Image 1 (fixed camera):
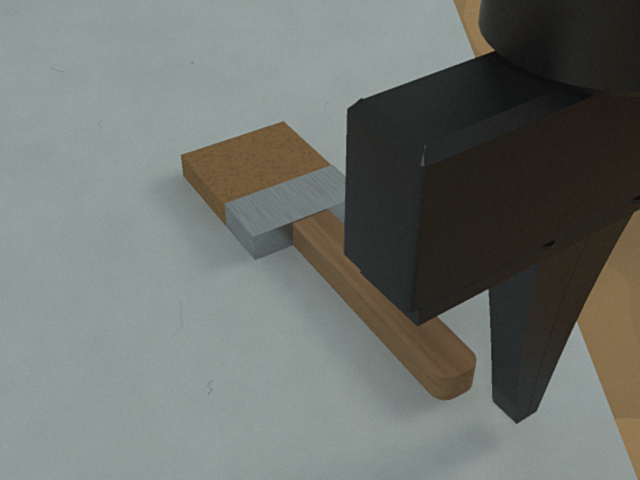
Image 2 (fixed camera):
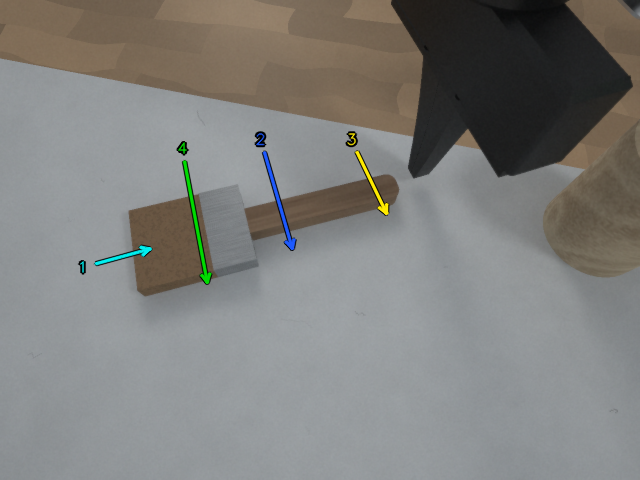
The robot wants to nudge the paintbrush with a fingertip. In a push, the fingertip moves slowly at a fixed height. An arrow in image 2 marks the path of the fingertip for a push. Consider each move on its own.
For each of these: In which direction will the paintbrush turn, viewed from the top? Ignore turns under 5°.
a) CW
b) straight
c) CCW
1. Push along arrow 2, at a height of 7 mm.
a
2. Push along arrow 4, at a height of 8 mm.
c
